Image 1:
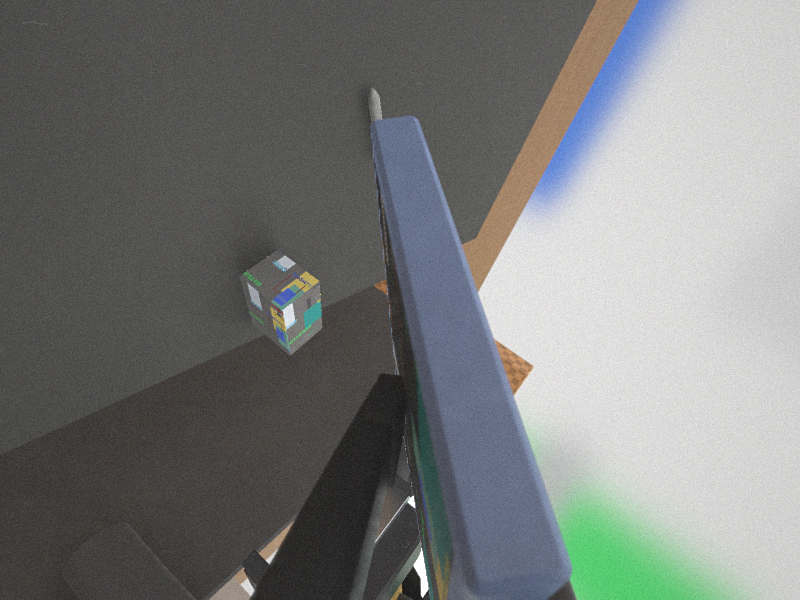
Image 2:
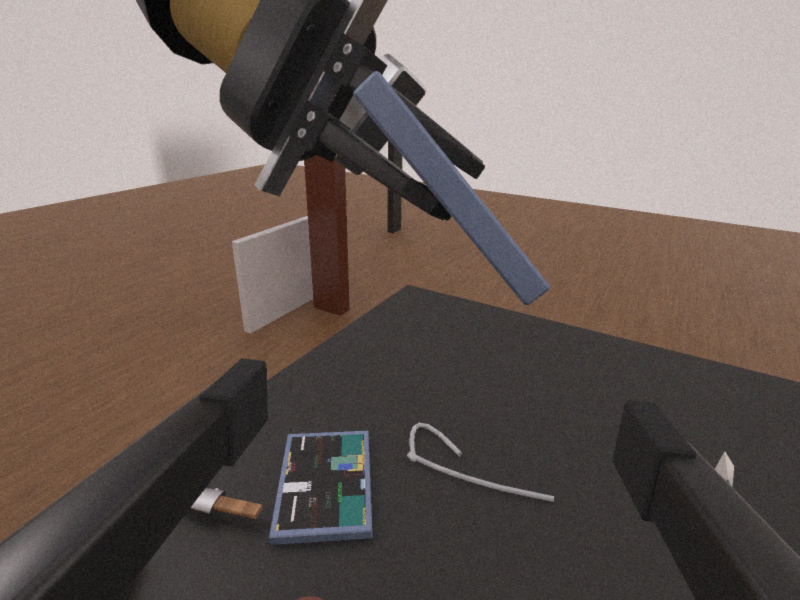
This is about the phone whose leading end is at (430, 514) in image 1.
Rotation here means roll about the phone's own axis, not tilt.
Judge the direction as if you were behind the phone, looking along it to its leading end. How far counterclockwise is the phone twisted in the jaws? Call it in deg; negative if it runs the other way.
16
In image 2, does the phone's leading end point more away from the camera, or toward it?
toward
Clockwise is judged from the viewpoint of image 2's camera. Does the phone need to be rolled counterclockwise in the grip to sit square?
yes
